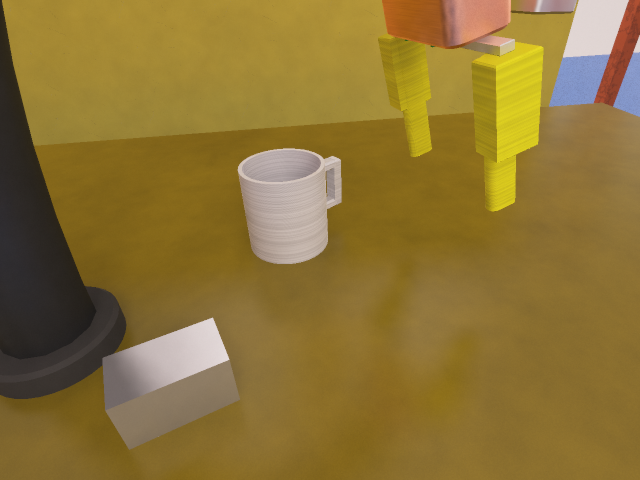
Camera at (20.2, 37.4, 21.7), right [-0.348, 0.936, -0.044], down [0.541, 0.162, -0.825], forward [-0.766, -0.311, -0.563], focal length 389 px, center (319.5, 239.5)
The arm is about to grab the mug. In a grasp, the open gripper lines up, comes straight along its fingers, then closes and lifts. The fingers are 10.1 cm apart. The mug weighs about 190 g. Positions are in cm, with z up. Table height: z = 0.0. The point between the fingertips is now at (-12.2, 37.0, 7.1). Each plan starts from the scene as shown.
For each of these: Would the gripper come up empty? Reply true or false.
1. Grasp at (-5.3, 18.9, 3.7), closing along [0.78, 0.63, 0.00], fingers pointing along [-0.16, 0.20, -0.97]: true
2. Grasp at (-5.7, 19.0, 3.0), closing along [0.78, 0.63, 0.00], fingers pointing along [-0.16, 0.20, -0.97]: true
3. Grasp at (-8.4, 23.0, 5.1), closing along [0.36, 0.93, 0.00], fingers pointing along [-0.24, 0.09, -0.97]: false
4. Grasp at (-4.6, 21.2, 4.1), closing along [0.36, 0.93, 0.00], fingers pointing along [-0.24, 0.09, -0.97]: true
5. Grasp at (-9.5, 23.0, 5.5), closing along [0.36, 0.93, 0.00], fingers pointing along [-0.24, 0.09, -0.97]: false
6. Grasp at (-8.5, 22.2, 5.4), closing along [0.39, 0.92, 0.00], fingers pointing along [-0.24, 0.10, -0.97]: false
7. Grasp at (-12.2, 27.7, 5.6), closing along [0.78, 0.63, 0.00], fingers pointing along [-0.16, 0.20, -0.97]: false
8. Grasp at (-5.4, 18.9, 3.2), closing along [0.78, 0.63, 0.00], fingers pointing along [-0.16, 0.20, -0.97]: true
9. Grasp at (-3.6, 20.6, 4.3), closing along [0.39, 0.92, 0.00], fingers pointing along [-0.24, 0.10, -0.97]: true
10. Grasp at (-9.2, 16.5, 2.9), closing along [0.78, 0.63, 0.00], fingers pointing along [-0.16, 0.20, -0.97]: true
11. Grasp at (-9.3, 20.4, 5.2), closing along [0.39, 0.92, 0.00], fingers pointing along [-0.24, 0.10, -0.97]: true
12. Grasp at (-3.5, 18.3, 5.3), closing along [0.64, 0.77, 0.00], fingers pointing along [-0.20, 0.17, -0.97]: true
